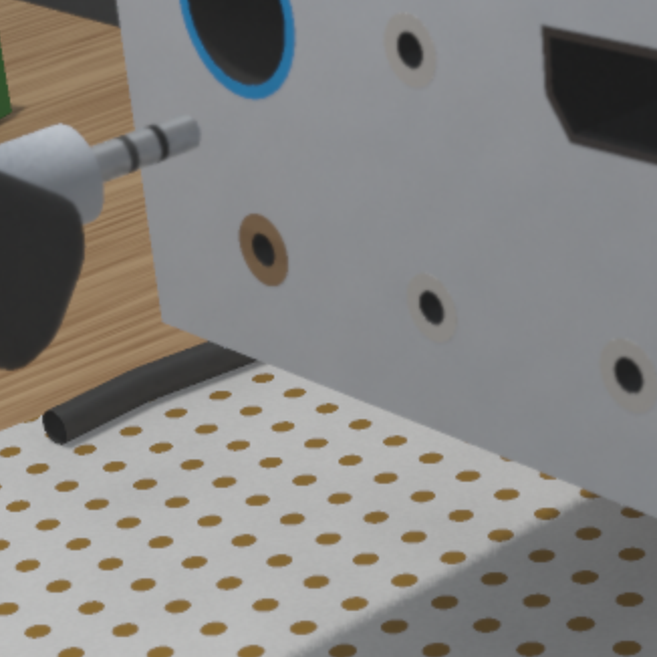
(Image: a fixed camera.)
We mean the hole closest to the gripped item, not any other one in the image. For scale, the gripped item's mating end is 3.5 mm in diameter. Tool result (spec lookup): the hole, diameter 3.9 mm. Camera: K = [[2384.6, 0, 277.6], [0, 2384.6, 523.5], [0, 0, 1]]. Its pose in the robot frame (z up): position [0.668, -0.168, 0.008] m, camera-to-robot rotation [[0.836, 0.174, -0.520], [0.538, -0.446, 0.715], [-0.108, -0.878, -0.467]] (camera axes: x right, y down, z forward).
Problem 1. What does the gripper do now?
It's lined up and straight, so push it straight in.
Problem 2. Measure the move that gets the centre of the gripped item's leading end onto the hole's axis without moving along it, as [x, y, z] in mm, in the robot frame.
[0.0, 0.0, 0.0]
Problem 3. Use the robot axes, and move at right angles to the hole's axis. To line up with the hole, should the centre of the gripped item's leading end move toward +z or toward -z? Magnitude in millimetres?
0.0 mm
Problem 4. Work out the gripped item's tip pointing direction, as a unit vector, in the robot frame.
[0.30, 0.95, 0.00]
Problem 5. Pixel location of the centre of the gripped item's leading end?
(192, 129)
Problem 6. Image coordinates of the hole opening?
(410, 50)
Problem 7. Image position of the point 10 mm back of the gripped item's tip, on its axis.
(108, 160)
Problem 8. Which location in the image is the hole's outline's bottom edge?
(416, 68)
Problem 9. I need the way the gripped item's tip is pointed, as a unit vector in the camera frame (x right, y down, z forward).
[0.76, -0.37, 0.53]
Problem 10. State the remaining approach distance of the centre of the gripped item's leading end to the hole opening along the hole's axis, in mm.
28.0 mm
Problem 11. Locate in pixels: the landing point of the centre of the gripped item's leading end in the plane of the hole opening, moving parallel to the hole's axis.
(410, 50)
